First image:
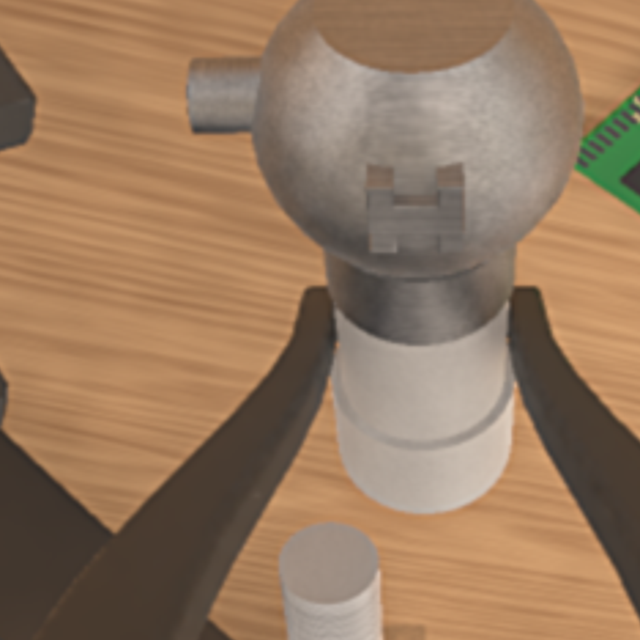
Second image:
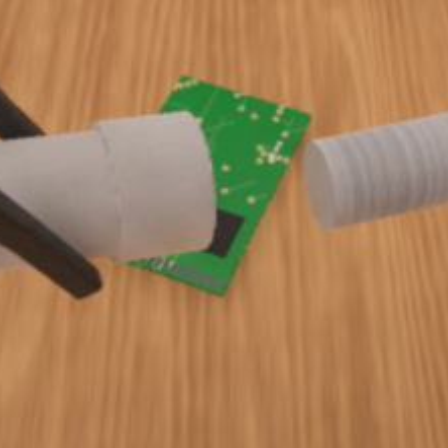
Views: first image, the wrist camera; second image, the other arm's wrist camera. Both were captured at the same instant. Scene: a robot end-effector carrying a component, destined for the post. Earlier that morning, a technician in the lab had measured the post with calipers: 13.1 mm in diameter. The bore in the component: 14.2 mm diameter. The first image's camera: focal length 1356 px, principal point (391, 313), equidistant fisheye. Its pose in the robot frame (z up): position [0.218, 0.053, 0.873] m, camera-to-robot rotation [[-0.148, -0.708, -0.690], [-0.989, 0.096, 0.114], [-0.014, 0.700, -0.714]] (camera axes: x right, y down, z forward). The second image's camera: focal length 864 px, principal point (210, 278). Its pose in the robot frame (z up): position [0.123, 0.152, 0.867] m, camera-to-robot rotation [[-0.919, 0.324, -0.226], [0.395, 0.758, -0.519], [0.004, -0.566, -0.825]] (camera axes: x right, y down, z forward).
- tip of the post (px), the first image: (328, 562)
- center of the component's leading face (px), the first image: (424, 439)
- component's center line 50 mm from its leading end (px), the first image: (417, 155)
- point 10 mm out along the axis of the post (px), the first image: (324, 516)
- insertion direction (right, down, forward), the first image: [0.02, 0.71, 0.70]
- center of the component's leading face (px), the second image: (194, 181)
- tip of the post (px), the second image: (318, 186)
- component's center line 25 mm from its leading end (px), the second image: (34, 202)
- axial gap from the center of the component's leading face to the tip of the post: 15.2 mm
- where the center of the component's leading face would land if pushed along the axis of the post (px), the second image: (286, 161)
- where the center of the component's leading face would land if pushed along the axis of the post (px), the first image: (424, 513)
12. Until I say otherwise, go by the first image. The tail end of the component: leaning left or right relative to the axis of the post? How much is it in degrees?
left, 1 degree
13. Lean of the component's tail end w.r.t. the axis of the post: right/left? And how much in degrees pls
left, 1 degree
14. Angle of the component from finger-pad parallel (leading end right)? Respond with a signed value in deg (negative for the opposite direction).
1
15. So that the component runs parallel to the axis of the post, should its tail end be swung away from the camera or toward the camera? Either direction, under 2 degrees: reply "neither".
away
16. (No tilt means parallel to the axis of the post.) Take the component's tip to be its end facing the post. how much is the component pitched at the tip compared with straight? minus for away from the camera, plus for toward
-7°
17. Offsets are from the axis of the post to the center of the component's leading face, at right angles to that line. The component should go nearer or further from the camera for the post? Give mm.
Nearer, 7.3 mm.
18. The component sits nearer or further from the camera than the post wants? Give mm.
Further, 7.3 mm.
